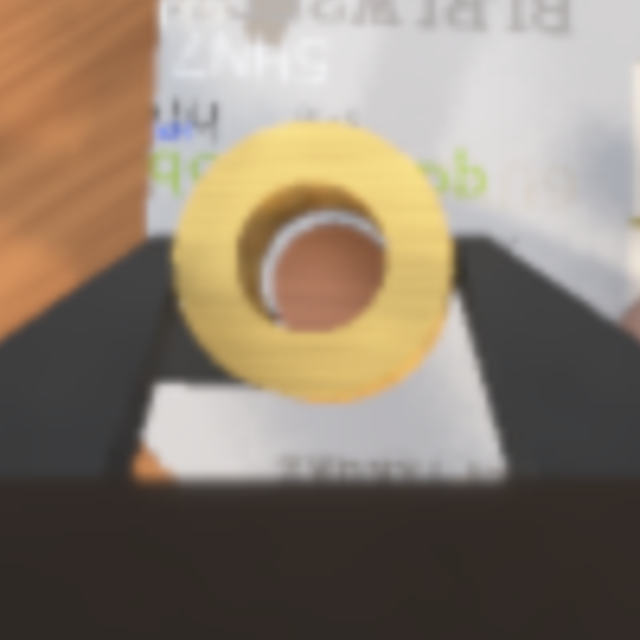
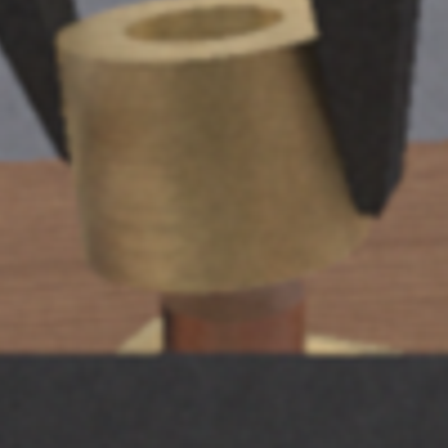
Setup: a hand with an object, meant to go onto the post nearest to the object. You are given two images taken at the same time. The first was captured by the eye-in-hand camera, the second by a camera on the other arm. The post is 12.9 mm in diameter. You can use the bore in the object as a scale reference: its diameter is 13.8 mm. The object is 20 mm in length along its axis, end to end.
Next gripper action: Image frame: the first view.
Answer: Tilt the object's top 5° right, pivoting on its lower end. Then guide it straight on.
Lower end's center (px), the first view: (329, 279)
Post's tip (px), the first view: (333, 283)
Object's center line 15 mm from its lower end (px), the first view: (316, 263)
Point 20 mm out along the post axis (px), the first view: (335, 263)
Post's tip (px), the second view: (232, 291)
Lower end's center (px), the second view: (226, 241)
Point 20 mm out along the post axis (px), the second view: (227, 74)
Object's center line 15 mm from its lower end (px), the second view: (209, 76)
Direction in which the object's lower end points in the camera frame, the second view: [0.09, 0.97, 0.23]
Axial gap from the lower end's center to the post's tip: 4.7 mm
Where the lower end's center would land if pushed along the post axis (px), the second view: (228, 290)
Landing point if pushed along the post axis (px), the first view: (329, 283)
